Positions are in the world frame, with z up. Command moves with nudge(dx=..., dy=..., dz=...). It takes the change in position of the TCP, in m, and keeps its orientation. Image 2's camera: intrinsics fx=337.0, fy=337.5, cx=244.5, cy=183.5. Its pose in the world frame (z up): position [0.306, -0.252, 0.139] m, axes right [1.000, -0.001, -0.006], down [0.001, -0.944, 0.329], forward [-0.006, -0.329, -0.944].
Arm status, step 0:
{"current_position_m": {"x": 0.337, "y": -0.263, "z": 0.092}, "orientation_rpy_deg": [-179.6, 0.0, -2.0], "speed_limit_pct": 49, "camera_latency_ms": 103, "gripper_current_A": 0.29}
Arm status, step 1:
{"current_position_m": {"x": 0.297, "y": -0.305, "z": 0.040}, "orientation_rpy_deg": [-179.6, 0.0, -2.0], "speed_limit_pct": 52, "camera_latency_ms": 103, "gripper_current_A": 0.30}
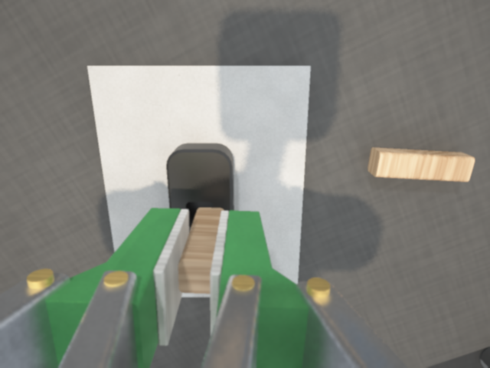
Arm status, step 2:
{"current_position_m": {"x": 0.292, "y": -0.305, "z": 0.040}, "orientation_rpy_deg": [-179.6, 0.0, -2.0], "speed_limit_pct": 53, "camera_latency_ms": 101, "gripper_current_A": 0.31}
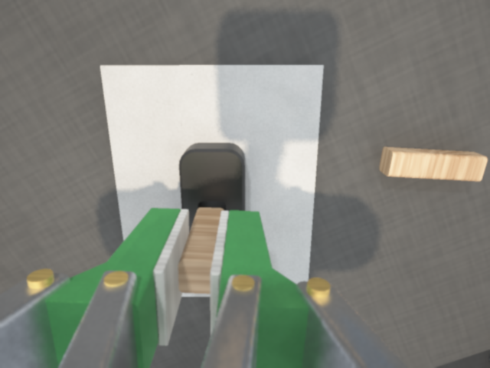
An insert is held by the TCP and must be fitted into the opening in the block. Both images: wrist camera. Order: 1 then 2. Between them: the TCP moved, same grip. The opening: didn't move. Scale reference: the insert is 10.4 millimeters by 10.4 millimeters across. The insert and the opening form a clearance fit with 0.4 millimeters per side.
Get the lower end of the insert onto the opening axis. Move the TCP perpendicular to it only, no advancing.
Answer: nudge(dx=0.000, dy=0.000, dz=0.000)
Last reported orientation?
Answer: [-179.6, 0.0, -2.0]
